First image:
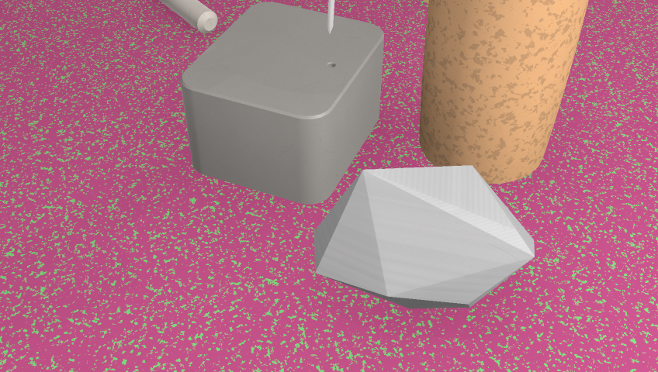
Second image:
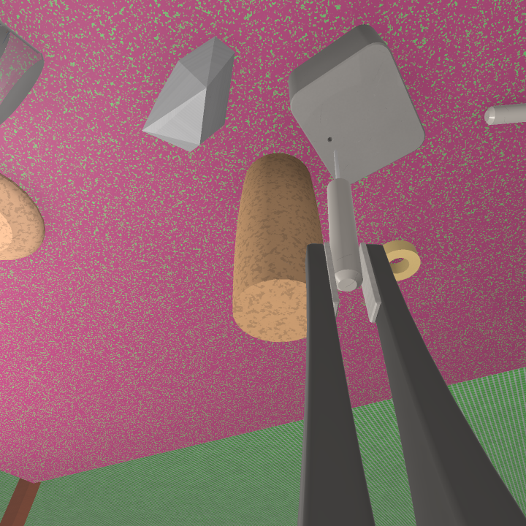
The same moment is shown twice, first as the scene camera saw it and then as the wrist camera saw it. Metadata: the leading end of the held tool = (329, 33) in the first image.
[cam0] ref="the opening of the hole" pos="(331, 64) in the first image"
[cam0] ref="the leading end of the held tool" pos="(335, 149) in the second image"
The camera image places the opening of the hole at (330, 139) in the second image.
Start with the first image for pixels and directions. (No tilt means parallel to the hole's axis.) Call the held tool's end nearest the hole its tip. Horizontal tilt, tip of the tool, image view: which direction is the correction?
Right

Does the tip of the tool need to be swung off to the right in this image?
Yes.

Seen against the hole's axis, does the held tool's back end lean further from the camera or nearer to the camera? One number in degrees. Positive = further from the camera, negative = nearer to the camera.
-4

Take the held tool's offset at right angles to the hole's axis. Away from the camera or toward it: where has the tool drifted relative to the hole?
Away from it

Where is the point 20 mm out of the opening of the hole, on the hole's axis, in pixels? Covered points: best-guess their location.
(332, 7)

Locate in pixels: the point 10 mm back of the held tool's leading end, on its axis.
(331, 5)

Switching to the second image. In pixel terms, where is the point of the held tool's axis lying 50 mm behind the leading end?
(340, 209)

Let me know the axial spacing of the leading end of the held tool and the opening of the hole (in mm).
10.5 mm

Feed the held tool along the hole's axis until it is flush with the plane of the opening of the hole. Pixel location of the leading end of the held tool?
(332, 139)

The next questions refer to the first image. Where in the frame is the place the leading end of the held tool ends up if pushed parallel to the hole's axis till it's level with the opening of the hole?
(329, 62)
